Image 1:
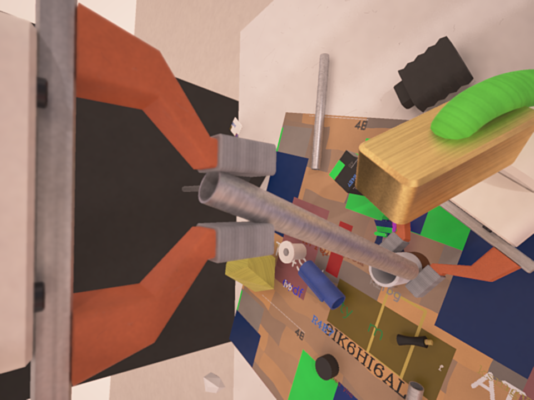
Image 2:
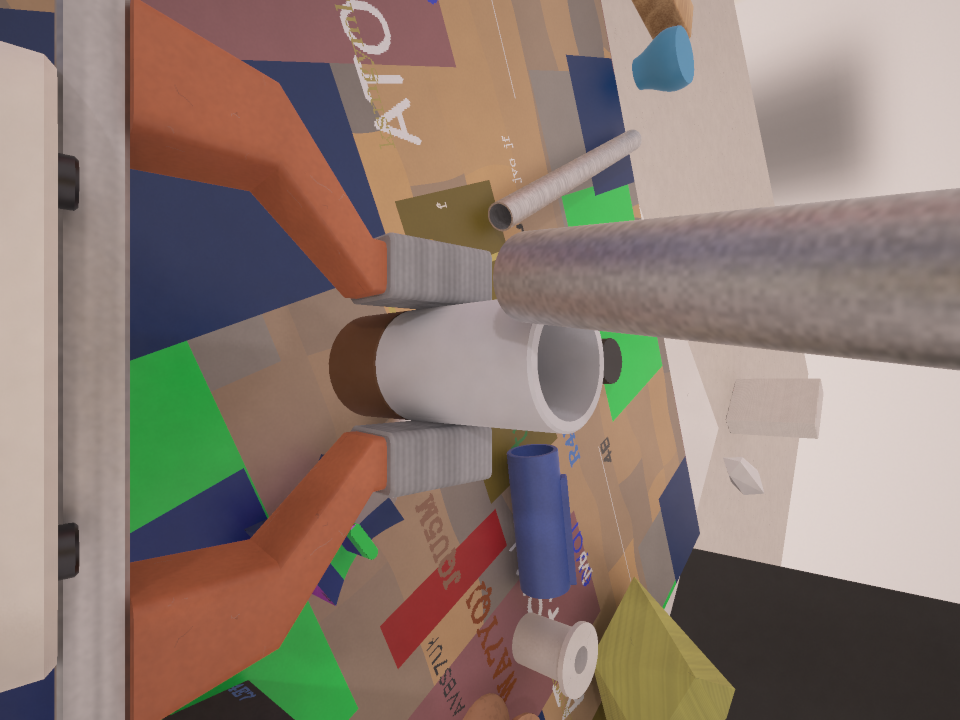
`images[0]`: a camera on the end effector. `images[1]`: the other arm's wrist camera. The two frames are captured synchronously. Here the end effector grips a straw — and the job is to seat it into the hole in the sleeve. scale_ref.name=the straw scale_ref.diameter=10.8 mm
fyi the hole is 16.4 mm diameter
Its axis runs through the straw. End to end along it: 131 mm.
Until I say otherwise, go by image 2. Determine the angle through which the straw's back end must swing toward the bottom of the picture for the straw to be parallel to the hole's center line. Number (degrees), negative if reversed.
-8
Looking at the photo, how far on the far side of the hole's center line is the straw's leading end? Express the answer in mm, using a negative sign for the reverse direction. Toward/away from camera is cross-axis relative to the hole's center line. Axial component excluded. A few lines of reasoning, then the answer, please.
Image 2: leading end at (528, 277), hole at (571, 362)
Image 1: leading end at (408, 270), hole at (383, 270)
Let g be the gap along the axis, d the offset away from image 2's camera, and s the offset downward in image 2
s ≈ -11.3 mm
In image 2 it looks -4.9 mm out along the axis: 0.86 g + 0.52 d + 0.05 s = -4.9
In image 1 it looks 1.8 mm across the axis (down is positive): 0.64 d - 0.77 s = 1.8
Solving: g = 1.5 mm, d = -10.8 mm
Answer: -10.8
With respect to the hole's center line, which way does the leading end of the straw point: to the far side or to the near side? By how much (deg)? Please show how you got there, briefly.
If it were straight, the straw would be seen about 55° from end-on
It's seen about 43° from end-on
Its back end leans 55 - 43 = 12° to the near side, so its leading end points to the far side
Answer: 12 deg to the far side
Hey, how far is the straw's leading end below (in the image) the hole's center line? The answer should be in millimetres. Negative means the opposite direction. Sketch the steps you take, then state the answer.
Leading end at (528, 277), hole at (571, 362)
Gap along the axis ≈ 1.5 mm
Pushed straight in, it lands at (518, 279)
Its miss has a component of 87.0 px toward the top of the picture
Scale that way ≈ 7.71 px/mm
Offset = 87.0 / 7.71 = 11.3 mm
Answer: -11.3
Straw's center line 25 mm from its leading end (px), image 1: (388, 261)
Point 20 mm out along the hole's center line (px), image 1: (365, 272)
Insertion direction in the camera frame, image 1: [0.76, 0.09, 0.64]
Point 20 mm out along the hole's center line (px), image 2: (725, 359)
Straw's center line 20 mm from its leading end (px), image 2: (681, 278)
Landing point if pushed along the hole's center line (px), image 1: (409, 270)
